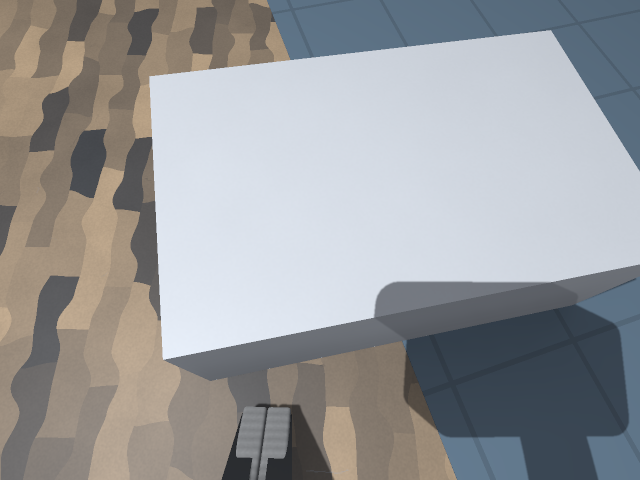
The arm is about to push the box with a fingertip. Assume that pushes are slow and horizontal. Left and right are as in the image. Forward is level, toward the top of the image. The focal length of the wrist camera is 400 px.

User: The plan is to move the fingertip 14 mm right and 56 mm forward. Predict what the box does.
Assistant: It slides, and turns clockwise by about 20° (seen from above).

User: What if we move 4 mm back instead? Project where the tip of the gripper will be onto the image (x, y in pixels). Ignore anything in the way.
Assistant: [266, 431]
